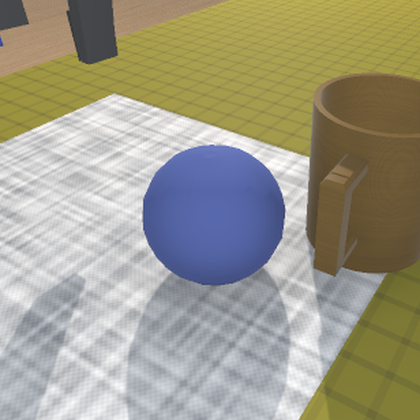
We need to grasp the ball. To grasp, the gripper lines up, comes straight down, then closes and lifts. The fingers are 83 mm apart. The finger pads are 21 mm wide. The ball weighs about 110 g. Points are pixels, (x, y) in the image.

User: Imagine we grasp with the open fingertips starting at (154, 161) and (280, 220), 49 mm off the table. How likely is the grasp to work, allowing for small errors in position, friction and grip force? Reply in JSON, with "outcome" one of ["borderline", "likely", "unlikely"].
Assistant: {"outcome": "borderline"}
